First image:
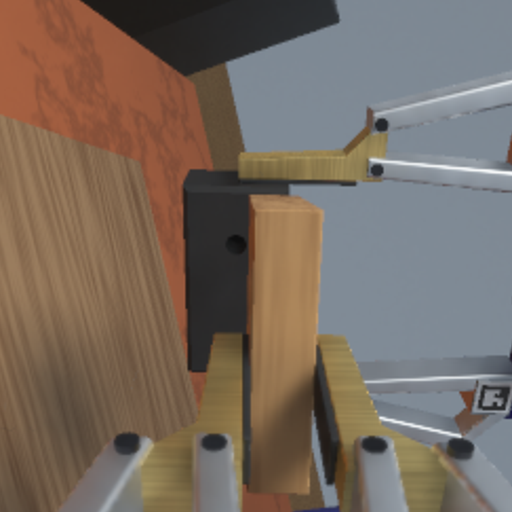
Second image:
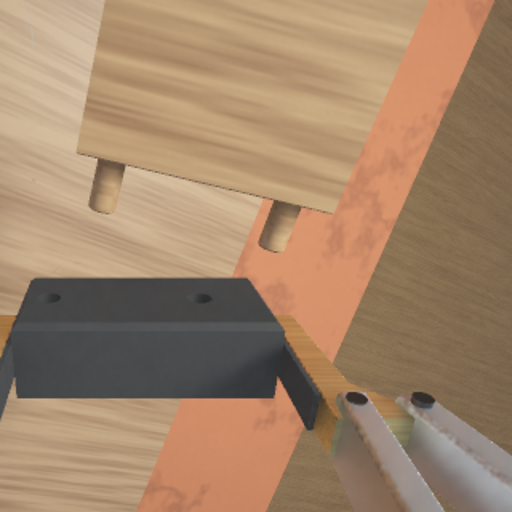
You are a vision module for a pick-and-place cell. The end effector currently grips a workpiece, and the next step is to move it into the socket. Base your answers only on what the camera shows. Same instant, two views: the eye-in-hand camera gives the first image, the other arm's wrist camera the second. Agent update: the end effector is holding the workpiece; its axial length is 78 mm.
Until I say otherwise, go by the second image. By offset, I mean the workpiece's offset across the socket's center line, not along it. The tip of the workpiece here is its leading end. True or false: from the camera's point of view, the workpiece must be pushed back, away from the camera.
True

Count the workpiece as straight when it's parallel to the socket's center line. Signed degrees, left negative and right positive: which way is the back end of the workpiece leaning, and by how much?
+13°

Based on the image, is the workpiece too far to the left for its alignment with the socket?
No

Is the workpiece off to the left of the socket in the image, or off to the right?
It's off to the right.
